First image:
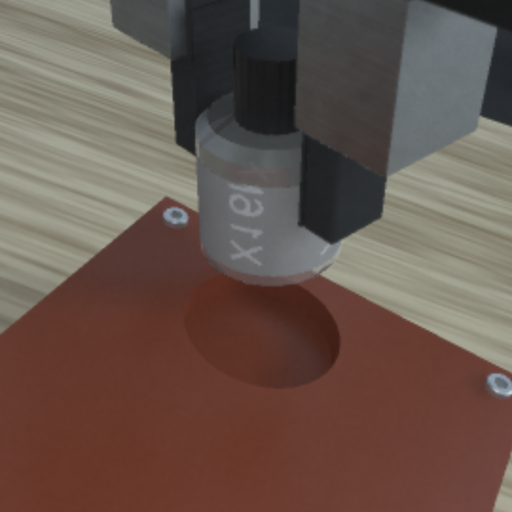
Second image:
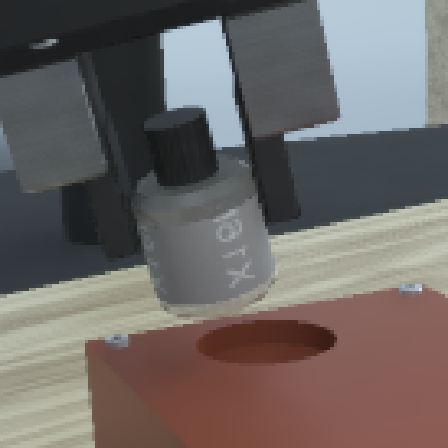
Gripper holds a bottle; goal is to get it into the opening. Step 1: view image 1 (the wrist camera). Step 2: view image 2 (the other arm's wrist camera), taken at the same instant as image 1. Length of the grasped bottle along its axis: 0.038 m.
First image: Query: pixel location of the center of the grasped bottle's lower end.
(270, 248)
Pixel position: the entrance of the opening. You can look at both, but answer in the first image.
(263, 325)
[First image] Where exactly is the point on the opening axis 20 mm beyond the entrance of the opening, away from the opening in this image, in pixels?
(291, 238)
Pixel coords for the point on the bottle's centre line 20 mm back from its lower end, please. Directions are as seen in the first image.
(272, 151)
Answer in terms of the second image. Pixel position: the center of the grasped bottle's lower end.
(219, 294)
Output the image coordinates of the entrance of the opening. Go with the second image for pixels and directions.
(266, 341)
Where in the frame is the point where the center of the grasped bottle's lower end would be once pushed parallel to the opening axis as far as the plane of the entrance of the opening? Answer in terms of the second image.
(221, 332)
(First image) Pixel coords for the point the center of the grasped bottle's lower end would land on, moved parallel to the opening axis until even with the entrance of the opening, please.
(260, 281)
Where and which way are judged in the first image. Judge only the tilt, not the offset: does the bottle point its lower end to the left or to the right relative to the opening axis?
Right
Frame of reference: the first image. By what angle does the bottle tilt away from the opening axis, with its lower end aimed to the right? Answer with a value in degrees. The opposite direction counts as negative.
13
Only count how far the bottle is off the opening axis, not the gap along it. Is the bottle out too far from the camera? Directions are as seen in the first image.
Yes
